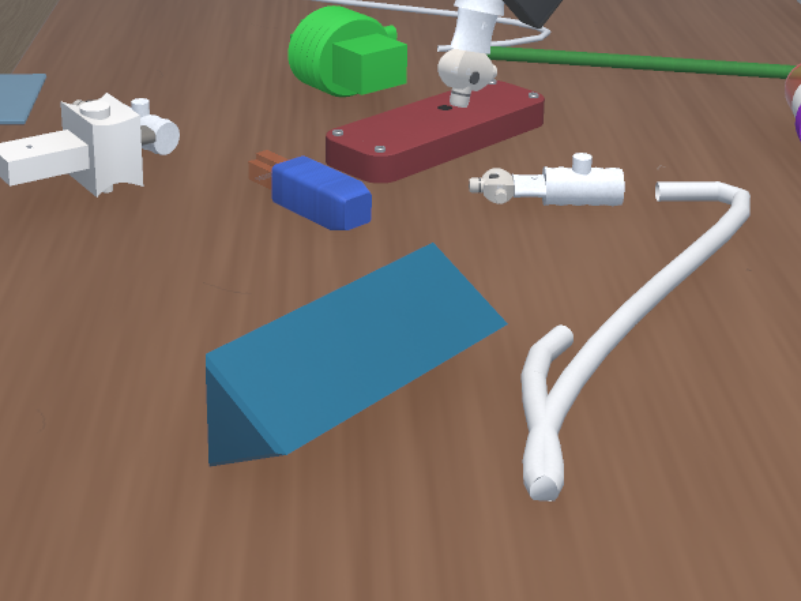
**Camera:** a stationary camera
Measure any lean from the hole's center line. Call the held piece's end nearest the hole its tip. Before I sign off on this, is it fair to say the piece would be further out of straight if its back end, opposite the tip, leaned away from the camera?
Yes
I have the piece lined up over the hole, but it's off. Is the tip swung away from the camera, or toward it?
Toward the camera.
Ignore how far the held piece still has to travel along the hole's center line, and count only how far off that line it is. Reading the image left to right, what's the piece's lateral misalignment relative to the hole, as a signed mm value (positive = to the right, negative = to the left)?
+4.1 mm
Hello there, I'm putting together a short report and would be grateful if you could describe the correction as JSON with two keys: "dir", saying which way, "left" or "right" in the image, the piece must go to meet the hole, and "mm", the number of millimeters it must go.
{"dir": "left", "mm": 4.1}
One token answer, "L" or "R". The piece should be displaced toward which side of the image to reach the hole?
L
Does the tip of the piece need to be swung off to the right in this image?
Yes.
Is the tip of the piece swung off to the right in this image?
No.
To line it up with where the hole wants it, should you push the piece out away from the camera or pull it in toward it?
Push out
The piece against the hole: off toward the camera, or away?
toward the camera
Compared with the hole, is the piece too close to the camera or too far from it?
Too close
